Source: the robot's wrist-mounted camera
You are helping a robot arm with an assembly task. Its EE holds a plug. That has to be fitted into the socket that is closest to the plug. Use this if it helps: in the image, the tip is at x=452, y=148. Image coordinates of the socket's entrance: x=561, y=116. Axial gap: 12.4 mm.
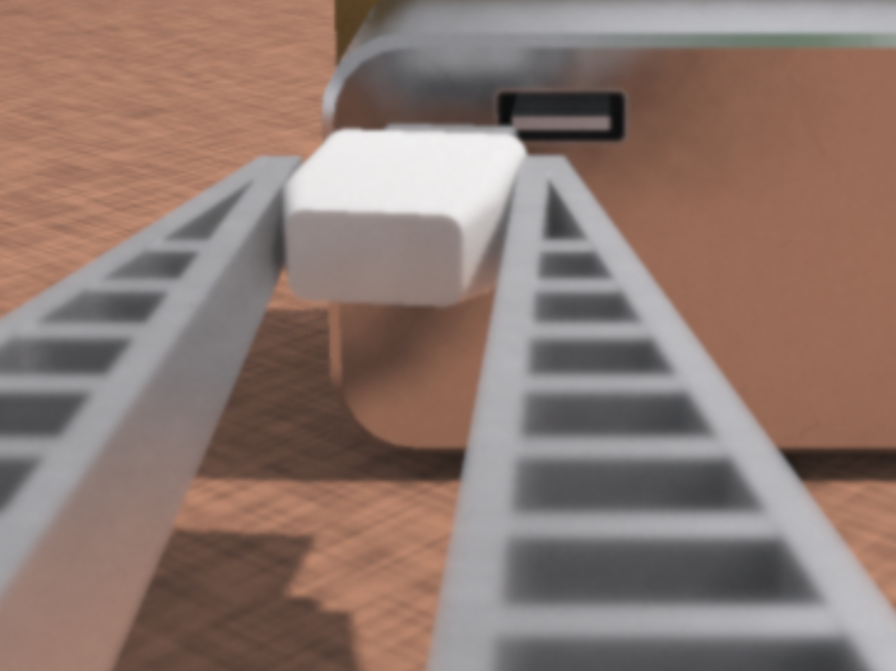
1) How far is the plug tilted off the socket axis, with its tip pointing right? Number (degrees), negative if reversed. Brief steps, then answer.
Tip at x=452, y=148
30 mm back along its center line: x=381, y=248
If it were straight, that would be at x=424, y=246
The difference has a component of 44.3 px left
At about 12.79 px/mm, that's 44.3 / 12.79 = 3.5 mm
Its back end leans asin(3.5 / 30) = 7° that way, so its tip points right
Answer: 7
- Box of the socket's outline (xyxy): [497, 91, 624, 141]
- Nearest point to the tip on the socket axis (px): x=558, y=148
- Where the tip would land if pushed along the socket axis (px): x=461, y=116
